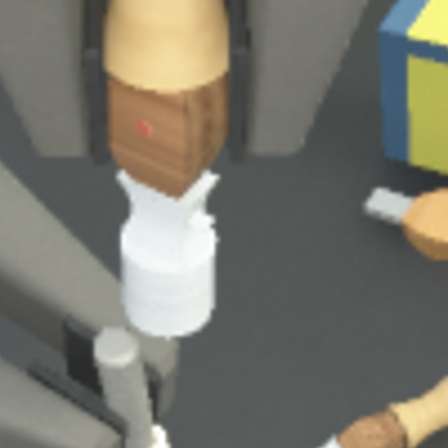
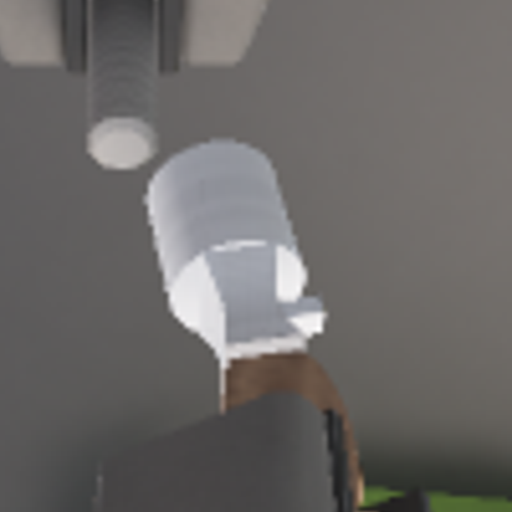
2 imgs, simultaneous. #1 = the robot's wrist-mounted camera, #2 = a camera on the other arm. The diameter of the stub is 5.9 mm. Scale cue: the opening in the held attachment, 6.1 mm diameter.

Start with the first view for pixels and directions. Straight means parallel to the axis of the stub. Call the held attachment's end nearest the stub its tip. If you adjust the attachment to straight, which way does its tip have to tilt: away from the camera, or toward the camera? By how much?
Away from the camera, 7 degrees
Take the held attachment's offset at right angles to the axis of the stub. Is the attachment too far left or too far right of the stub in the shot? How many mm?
Right, 7.5 mm
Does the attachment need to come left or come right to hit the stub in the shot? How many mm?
Left, 7.5 mm
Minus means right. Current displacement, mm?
-7.5 mm
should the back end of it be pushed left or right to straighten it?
left
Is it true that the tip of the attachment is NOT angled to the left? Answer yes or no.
no
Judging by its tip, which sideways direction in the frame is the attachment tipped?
Left
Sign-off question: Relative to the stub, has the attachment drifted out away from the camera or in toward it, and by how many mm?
Out away from the camera, 3.3 mm
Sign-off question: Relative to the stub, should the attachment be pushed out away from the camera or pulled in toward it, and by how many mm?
In toward the camera, 3.3 mm
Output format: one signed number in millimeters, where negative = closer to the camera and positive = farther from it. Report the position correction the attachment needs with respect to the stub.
-3.3
